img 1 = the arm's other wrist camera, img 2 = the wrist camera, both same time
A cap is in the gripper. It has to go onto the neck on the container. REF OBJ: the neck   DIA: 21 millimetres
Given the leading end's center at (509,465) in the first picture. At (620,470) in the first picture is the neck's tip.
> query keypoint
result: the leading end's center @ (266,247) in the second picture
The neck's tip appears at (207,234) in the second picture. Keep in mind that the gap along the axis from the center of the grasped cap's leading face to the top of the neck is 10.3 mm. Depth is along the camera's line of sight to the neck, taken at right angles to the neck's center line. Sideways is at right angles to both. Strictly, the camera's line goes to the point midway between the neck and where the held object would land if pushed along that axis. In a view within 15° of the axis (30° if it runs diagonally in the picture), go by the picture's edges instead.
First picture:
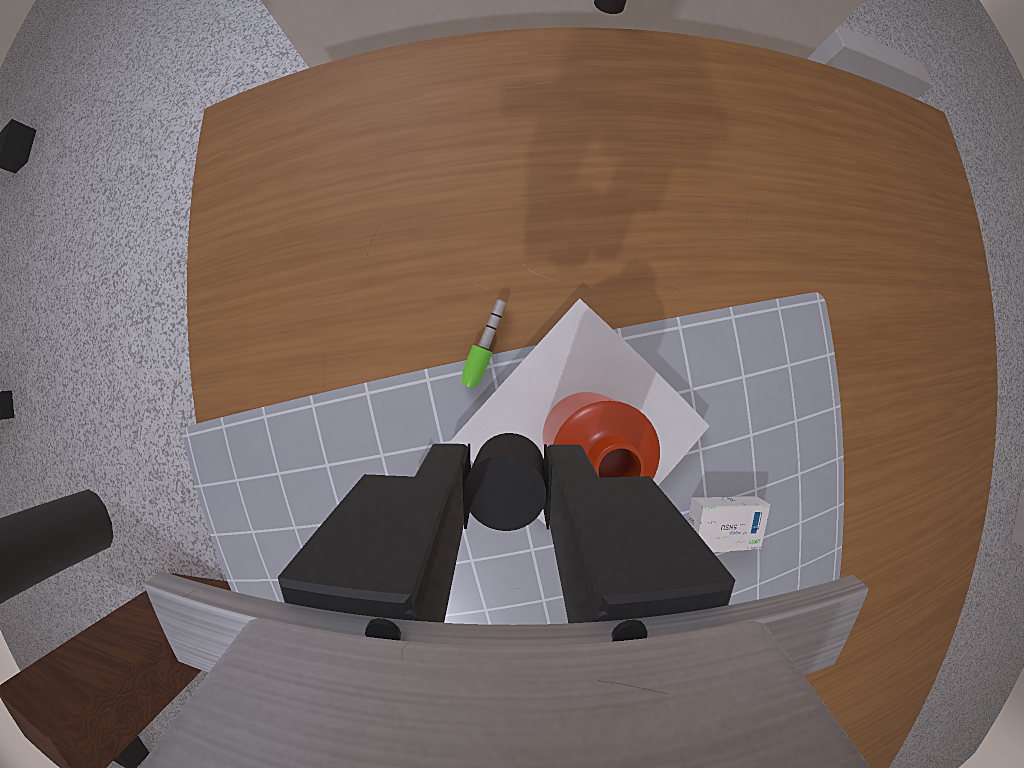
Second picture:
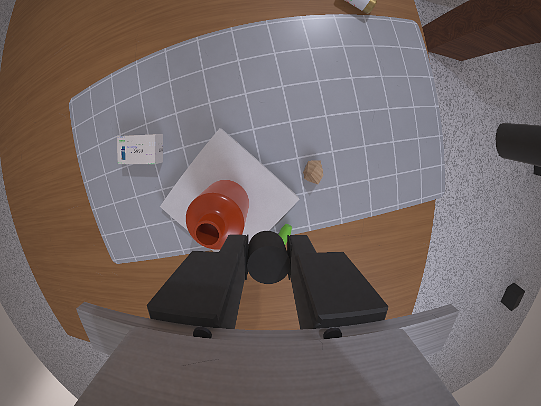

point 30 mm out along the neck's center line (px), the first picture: (642,492)
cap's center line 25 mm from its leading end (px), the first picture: (505,492)
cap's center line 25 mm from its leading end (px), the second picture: (268,264)
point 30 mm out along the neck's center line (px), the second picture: (195,254)
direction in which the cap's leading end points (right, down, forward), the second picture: [-0.07, -0.19, 0.98]
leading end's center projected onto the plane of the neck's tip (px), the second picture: (266,241)
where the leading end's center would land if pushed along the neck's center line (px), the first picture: (510,459)
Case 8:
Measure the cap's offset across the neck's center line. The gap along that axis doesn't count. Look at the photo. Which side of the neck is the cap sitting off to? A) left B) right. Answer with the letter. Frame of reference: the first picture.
A
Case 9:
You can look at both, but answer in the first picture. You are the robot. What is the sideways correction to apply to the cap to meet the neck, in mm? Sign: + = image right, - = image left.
+36 mm
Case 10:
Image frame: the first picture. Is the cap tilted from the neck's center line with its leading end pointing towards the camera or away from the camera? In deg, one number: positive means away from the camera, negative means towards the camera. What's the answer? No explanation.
-3
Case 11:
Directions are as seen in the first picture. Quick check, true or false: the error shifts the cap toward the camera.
True
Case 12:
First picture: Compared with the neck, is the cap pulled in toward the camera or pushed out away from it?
Pulled in
